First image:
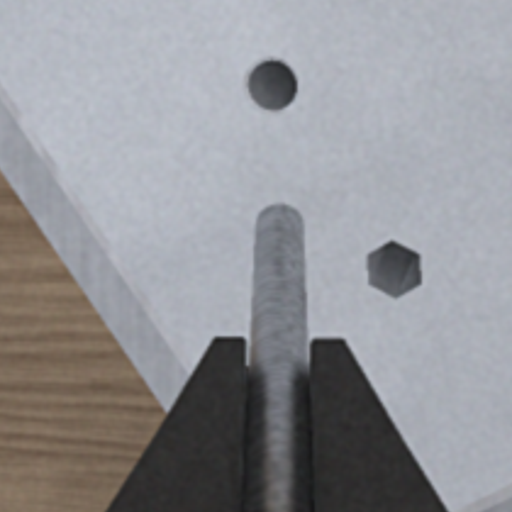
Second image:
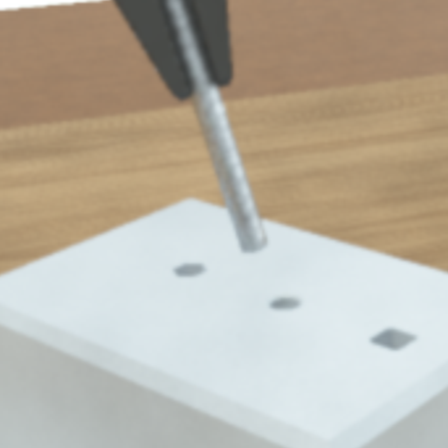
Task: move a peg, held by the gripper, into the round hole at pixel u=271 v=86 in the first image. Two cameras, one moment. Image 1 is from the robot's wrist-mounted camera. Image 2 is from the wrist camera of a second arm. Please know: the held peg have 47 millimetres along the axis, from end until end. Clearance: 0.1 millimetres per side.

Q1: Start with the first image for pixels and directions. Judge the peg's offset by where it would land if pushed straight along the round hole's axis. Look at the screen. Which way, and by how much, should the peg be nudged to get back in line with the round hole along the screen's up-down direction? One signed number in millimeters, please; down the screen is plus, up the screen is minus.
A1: -11.7 mm

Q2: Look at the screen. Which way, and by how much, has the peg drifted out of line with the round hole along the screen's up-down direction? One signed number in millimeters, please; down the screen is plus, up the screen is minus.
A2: +11.7 mm

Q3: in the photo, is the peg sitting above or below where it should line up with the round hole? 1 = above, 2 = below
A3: 2

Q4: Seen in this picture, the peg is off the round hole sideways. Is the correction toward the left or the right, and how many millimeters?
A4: Toward the left, 1.8 mm

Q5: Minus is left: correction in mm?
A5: -1.8 mm

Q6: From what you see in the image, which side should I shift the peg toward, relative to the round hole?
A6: The left

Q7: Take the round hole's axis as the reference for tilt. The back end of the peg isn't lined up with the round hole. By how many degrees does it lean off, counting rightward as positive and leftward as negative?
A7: +13°

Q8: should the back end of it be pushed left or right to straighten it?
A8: left

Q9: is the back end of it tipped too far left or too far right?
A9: right

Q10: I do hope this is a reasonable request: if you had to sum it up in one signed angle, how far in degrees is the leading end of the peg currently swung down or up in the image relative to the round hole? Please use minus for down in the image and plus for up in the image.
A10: +9°
